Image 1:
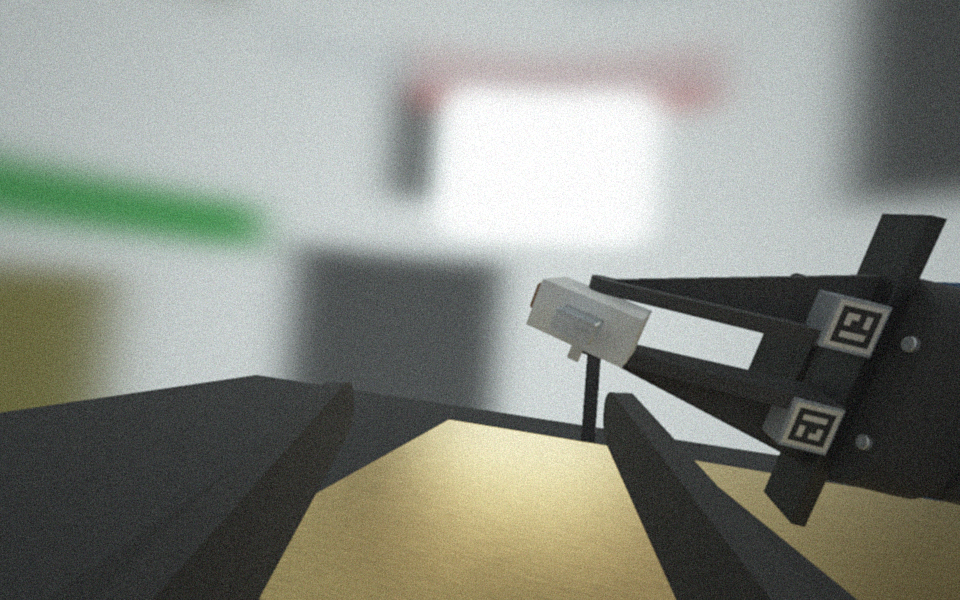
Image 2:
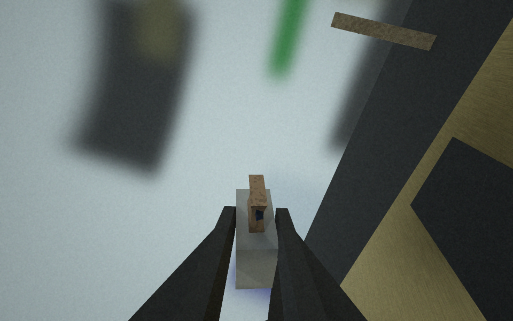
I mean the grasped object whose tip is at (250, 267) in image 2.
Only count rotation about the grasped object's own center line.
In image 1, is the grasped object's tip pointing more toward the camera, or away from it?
Toward

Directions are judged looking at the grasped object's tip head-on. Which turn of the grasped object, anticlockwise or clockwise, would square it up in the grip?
Anticlockwise

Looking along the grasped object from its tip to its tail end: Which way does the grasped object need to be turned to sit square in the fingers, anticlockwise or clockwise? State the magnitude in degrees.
Anticlockwise, 5 degrees

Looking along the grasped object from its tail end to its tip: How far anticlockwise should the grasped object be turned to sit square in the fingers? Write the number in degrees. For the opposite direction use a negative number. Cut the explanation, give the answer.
-5

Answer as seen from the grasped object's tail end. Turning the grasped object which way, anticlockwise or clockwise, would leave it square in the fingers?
Clockwise
